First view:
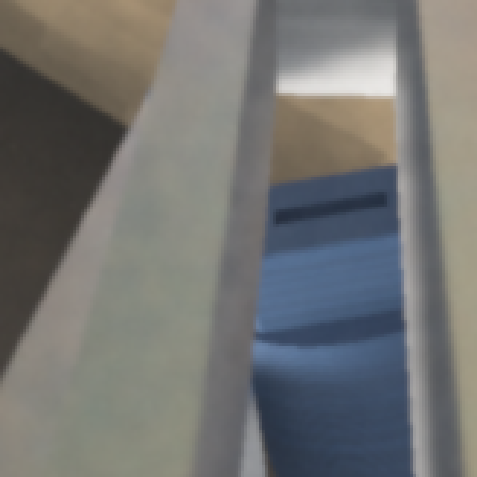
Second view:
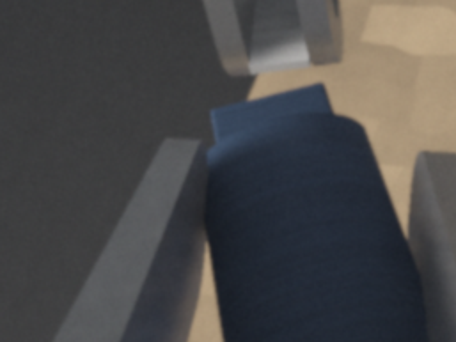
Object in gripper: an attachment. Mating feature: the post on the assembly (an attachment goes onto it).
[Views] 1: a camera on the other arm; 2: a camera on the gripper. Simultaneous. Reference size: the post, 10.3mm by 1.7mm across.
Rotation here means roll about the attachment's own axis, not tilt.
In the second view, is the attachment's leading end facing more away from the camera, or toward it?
away

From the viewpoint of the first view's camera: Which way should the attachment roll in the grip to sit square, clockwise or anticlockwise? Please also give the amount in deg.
11 deg anticlockwise

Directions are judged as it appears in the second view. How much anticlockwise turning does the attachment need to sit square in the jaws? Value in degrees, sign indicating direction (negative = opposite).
-11

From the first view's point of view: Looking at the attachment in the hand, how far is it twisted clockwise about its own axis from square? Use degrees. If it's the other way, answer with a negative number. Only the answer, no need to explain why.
11

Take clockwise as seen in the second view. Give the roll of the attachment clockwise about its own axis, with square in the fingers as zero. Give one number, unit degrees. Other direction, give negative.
-11
